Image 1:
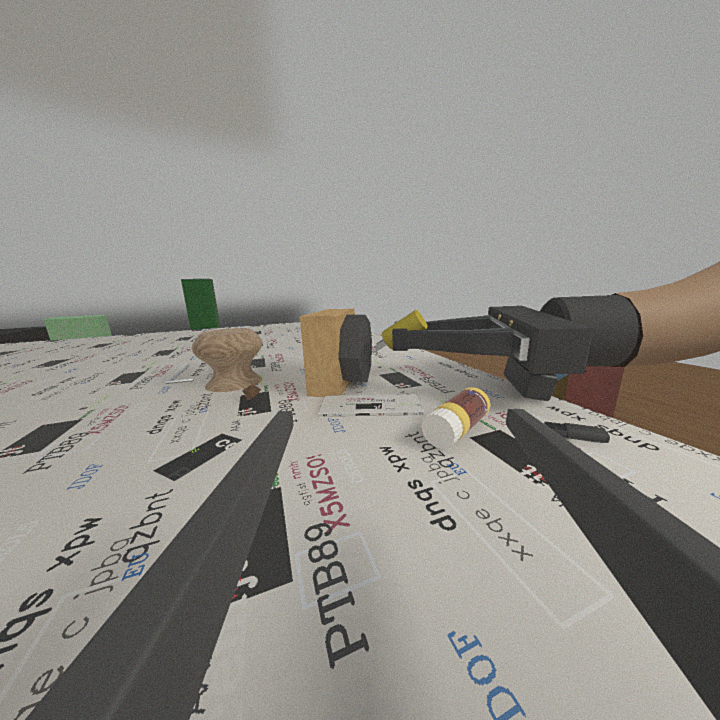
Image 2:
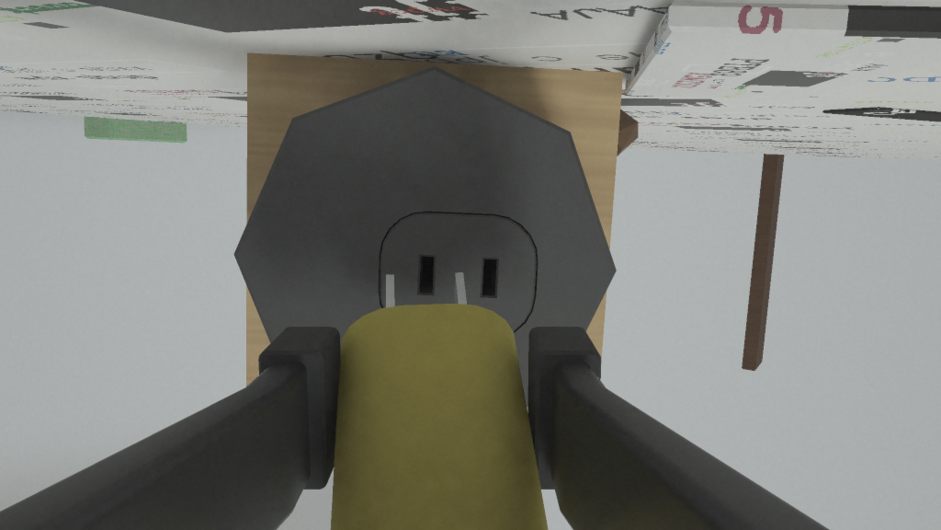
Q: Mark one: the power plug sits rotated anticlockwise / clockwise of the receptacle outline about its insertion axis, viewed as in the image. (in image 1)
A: anticlockwise
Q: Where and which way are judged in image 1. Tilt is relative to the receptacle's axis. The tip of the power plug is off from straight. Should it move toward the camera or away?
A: toward
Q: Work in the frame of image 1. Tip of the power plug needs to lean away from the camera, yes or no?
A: No
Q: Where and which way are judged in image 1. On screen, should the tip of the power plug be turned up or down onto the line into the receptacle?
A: up
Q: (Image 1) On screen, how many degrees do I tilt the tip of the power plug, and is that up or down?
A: 31°, up
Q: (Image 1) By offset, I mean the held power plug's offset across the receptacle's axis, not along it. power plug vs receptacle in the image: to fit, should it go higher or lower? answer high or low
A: low
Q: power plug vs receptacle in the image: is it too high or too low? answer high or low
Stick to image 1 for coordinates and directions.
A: high
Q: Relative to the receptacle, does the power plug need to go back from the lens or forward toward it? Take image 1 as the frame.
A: Forward toward the lens, 6 mm.
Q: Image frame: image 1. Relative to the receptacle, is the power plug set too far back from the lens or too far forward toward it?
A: Too far back from the lens, 6 mm.
